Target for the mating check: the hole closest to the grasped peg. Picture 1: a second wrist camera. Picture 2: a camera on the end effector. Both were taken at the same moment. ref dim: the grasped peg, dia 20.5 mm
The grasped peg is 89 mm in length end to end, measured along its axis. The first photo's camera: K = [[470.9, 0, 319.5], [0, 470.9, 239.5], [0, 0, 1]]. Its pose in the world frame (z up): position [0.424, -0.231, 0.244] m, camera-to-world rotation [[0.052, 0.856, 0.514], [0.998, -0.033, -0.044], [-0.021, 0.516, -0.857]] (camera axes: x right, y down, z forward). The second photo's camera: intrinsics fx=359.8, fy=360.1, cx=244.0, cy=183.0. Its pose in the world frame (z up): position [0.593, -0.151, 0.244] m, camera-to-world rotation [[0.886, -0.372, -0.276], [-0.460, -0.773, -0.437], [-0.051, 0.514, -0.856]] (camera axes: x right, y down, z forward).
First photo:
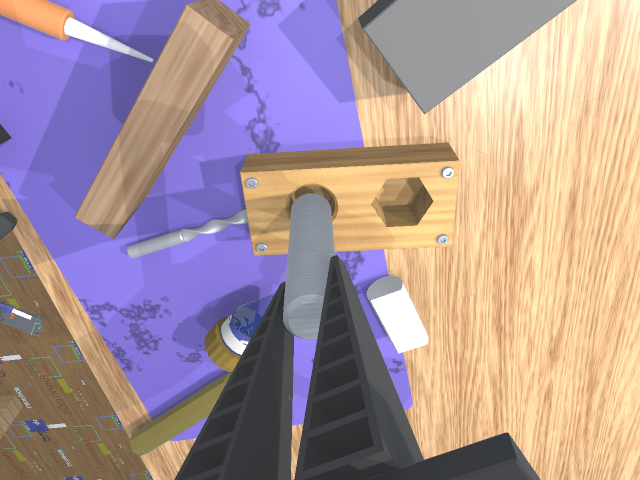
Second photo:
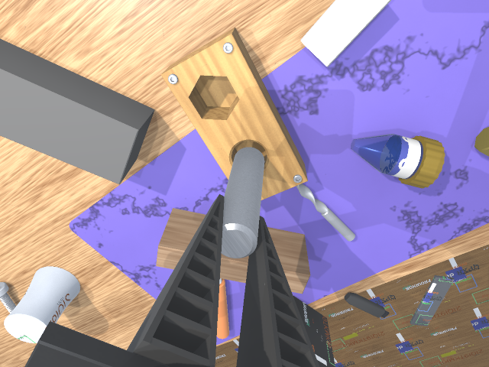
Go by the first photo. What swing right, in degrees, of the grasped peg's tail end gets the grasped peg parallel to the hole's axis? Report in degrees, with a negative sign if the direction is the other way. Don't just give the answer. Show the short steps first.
Leading end at (311, 209)
50 mm back along its center line: (311, 261)
If it were straight, that would be at (306, 264)
The difference has a component of 4.4 px right
At about 2.36 px/mm, that's 4.4 / 2.36 = 1.9 mm
Its tail end leans asin(1.9 / 50) = 2° that way, so its leading end points left
Final answer: -2
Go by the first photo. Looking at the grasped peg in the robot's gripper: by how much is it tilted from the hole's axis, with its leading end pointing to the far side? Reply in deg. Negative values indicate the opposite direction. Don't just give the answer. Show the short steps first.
Leading end at (311, 209)
50 mm back along its center line: (311, 261)
If it were straight, that would be at (306, 264)
The difference has a component of 2.6 px to the near side
At about 1.96 px/mm, that's 2.6 / 1.96 = 1.3 mm
Its tail end leans asin(1.3 / 50) = 1° that way, so its leading end points to the far side
Final answer: 1
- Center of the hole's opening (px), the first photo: (311, 207)
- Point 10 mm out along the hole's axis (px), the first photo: (311, 216)
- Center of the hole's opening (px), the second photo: (249, 158)
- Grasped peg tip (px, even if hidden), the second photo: (249, 159)
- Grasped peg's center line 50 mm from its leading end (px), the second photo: (242, 199)
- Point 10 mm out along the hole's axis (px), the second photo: (248, 165)
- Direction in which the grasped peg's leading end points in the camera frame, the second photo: [0.09, -0.49, 0.87]
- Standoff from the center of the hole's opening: 2.2 mm
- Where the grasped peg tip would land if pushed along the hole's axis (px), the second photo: (249, 158)
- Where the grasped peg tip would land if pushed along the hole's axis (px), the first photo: (311, 207)
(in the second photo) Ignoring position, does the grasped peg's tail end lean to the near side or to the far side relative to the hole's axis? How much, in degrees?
Near side, 1°
